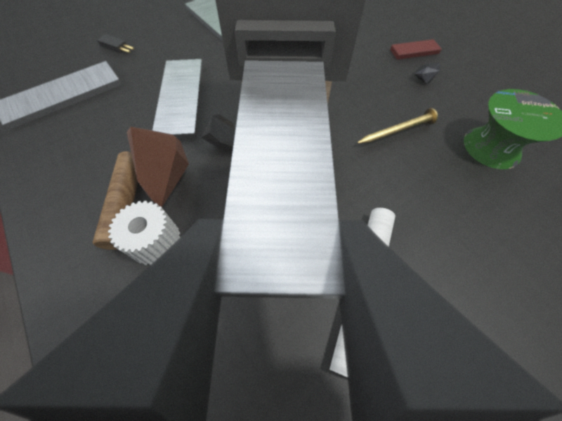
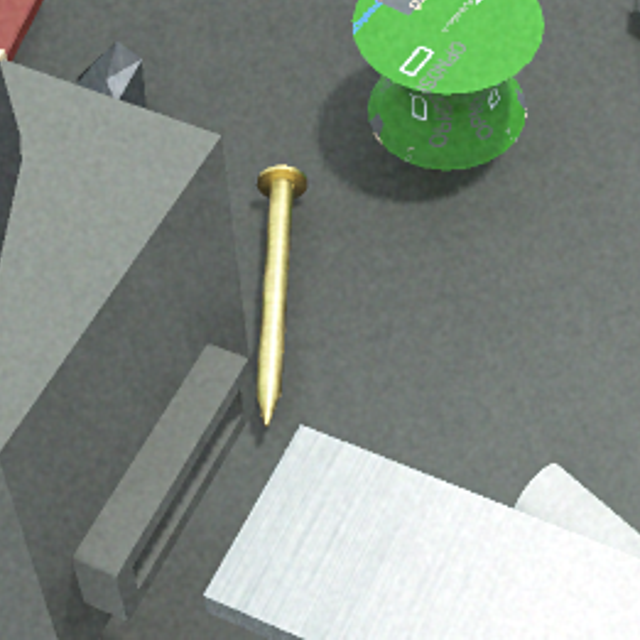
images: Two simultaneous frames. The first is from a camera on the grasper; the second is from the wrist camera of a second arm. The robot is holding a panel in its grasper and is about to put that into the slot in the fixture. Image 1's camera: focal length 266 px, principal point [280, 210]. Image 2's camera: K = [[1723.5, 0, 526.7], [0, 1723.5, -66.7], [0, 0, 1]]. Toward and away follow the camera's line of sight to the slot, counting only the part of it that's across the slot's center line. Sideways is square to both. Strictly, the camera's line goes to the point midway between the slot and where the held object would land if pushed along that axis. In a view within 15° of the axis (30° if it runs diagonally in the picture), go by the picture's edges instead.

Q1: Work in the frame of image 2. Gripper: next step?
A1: It's lined up and straight, so push it straight in.
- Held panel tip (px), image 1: [284, 67]
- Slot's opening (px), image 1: [284, 49]
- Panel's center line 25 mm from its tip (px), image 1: [283, 110]
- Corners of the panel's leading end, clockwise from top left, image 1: [245, 60], [323, 61], [321, 73], [246, 72]
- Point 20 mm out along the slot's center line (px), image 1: [284, 80]
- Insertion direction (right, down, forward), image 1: [0.01, -0.88, 0.47]
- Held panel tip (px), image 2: [254, 514]
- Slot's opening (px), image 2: [190, 485]
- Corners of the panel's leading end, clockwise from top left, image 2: [299, 424], [301, 441], [205, 611], [202, 594]
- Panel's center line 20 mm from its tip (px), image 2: [370, 563]
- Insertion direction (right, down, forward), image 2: [-0.93, -0.28, 0.25]
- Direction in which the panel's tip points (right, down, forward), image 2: [-0.93, -0.28, 0.25]
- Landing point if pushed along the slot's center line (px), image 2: [190, 488]
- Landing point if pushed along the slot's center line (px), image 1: [284, 50]

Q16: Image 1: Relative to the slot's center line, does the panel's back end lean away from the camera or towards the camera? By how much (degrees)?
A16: 0 deg
